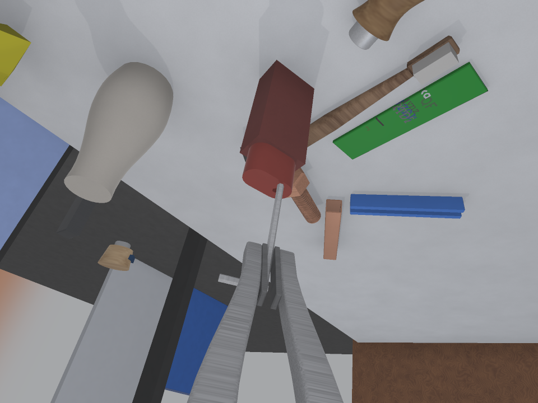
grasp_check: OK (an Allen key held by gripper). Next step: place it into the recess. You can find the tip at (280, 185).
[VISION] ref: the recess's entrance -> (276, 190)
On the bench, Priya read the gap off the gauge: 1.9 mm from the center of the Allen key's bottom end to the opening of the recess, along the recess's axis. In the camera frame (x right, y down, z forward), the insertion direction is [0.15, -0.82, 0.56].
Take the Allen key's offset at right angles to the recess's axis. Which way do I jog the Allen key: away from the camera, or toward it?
away
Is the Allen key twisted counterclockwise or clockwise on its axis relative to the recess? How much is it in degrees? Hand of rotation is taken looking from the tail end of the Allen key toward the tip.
Can't tell exactly from this view: probably between 12° clockwise and 49° counterclockwise. I'd look again from closer, or from another side.
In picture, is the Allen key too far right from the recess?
Yes
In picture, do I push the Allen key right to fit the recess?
No
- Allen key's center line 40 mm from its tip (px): (269, 255)
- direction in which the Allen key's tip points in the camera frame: [0.15, -0.82, 0.56]
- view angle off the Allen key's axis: 53°
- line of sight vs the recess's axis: 54°
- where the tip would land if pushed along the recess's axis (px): (281, 182)
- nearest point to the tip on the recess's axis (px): (275, 193)
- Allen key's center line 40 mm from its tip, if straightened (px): (269, 255)
